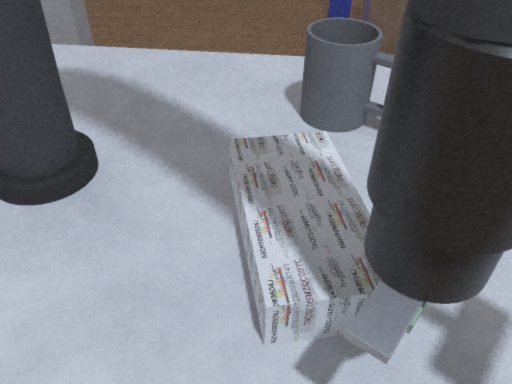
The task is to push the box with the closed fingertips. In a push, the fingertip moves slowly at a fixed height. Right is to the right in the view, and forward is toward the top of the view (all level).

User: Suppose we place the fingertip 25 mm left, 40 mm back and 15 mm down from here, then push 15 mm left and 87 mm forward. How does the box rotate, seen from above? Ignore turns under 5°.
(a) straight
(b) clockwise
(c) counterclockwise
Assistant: a
